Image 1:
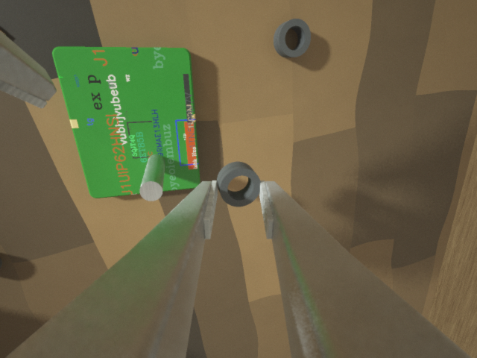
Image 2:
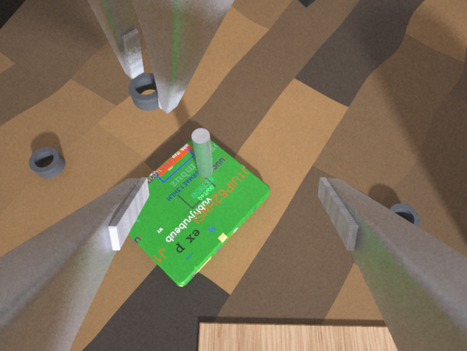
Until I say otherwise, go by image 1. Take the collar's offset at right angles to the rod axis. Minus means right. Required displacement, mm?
39 mm
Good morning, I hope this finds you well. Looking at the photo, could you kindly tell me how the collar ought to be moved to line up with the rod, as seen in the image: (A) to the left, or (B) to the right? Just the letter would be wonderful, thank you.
A
